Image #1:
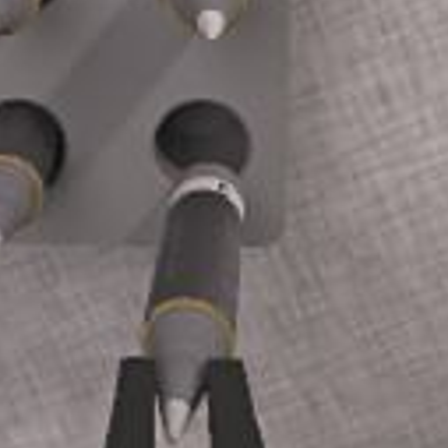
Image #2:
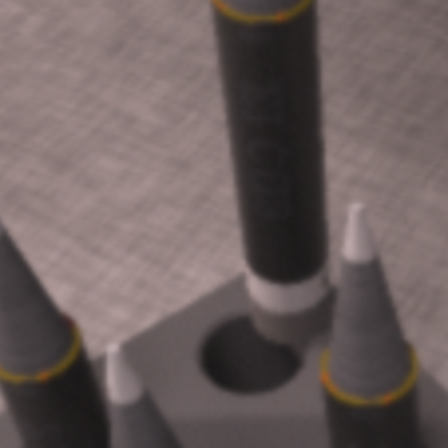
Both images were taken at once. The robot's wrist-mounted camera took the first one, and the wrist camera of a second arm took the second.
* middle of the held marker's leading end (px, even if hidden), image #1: [208, 196]
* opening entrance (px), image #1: [201, 148]
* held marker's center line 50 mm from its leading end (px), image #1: [192, 304]
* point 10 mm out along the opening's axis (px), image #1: [202, 165]
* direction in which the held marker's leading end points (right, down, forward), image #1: [0.12, -0.21, 0.97]
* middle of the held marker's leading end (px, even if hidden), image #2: [292, 315]
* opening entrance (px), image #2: [253, 350]
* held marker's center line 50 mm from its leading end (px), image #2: [270, 75]
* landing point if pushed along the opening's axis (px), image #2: [293, 318]
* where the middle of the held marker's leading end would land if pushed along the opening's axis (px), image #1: [208, 195]
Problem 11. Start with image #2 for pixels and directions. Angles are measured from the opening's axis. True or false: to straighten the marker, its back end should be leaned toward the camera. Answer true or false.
false
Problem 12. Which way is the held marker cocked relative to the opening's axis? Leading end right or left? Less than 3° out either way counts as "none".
none
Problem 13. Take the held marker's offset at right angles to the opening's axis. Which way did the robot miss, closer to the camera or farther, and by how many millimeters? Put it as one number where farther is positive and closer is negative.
+5.4 mm
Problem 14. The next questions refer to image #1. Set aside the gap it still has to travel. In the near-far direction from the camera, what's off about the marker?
It's too far from the camera.
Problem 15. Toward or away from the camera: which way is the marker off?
Away from the camera
